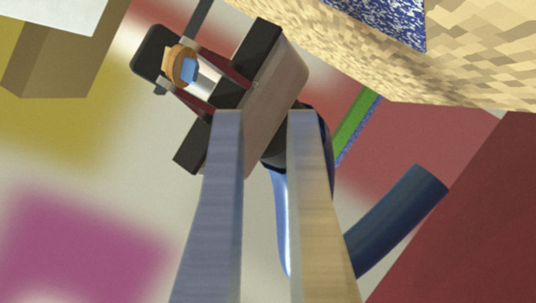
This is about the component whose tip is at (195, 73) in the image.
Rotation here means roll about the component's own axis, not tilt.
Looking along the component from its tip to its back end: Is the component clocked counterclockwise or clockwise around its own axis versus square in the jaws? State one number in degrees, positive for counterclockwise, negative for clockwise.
+18.6
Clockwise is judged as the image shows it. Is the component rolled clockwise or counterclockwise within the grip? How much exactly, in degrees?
18.6 degrees counterclockwise
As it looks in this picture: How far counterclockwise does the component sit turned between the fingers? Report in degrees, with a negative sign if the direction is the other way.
+18.6
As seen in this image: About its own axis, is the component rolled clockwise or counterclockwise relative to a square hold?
counterclockwise
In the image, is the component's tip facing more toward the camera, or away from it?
toward
